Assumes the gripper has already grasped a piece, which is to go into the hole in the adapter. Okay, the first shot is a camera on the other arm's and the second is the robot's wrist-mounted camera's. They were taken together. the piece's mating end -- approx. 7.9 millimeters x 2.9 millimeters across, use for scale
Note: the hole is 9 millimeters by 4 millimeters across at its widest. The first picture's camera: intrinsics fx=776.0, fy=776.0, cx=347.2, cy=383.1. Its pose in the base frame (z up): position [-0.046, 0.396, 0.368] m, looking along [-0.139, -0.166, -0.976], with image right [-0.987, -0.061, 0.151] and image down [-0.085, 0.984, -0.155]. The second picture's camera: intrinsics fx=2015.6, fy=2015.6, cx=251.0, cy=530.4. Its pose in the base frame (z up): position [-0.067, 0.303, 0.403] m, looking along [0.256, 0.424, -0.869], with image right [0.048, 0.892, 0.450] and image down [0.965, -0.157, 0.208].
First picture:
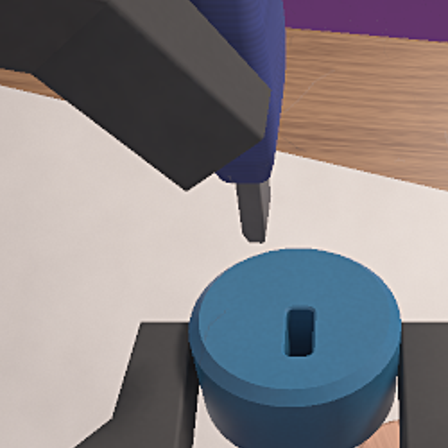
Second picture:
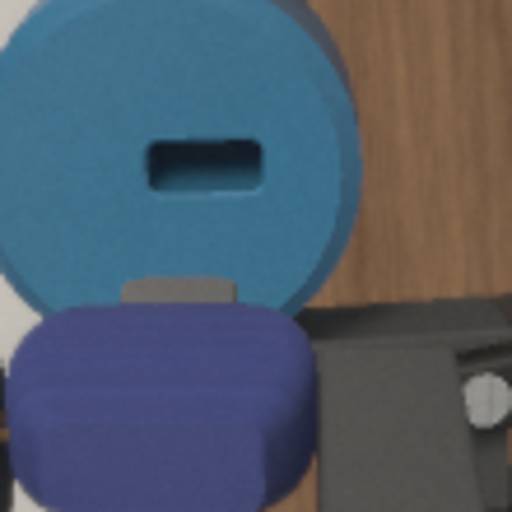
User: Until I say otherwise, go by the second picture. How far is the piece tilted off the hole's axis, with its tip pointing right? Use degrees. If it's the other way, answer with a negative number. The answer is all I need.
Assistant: 0

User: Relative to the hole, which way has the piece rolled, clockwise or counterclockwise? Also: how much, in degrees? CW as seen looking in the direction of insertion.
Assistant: clockwise, 1°

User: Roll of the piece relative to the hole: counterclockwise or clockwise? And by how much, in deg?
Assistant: clockwise, 1°

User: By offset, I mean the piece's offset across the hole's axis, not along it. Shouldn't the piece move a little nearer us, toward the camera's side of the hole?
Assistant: Yes
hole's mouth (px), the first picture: (299, 330)
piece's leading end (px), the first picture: (258, 227)
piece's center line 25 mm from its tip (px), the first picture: (235, 33)
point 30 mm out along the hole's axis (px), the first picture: (285, 152)
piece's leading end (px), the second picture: (182, 291)
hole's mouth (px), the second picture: (205, 168)
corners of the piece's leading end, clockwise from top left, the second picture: (142, 277), (222, 277), (223, 305), (143, 305)
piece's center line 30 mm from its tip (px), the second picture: (155, 452)
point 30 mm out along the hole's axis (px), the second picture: (185, 284)
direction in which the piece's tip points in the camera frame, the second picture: [0.02, -0.41, 0.91]
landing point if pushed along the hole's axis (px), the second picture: (194, 221)
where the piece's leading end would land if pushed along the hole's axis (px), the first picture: (270, 325)

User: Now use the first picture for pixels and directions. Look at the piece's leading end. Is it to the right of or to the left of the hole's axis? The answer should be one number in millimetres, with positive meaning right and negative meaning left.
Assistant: -4.0

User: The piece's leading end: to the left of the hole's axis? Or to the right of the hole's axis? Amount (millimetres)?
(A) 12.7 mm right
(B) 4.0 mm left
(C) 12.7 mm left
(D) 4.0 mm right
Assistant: B
